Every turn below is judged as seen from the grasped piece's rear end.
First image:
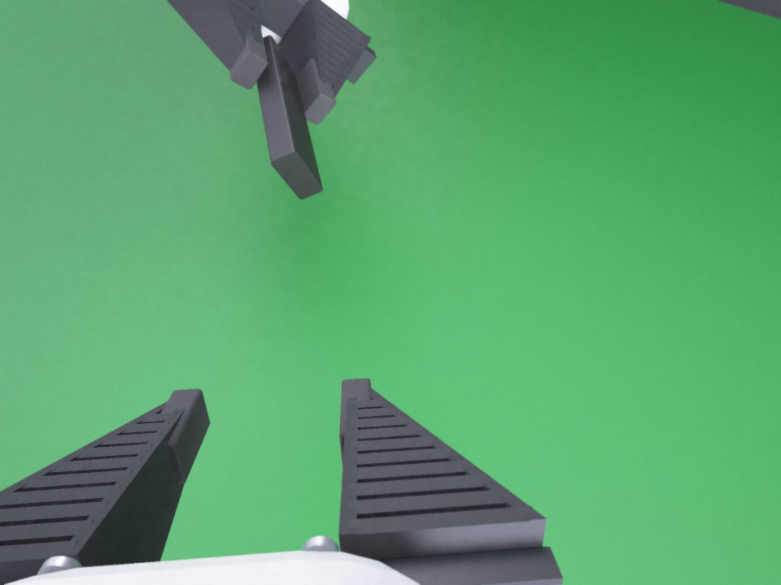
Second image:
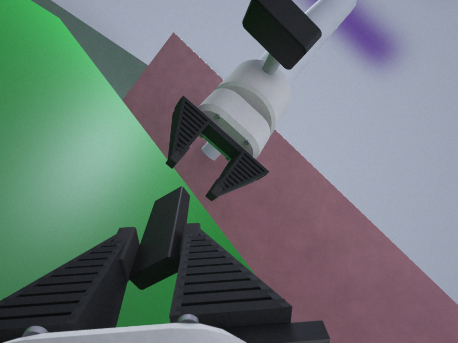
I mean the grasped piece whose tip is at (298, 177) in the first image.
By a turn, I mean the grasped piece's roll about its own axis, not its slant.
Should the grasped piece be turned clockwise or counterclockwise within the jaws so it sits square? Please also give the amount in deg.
29° clockwise
